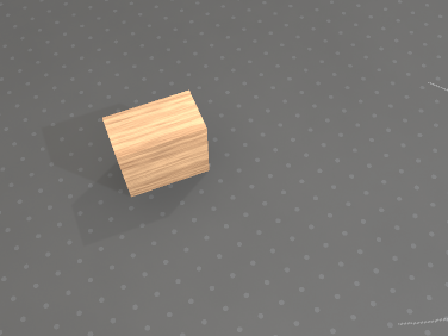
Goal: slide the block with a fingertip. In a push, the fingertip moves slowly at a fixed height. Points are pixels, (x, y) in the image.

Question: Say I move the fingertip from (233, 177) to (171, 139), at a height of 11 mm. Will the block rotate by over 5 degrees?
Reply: Yes.
